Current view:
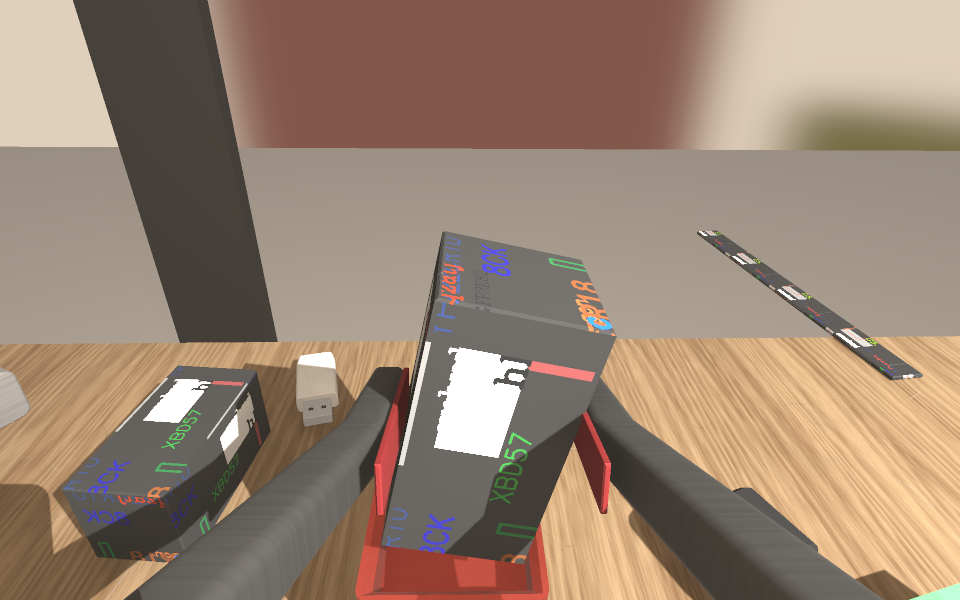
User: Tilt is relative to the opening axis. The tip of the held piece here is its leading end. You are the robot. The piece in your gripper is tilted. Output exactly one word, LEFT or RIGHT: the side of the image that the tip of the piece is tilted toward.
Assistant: LEFT
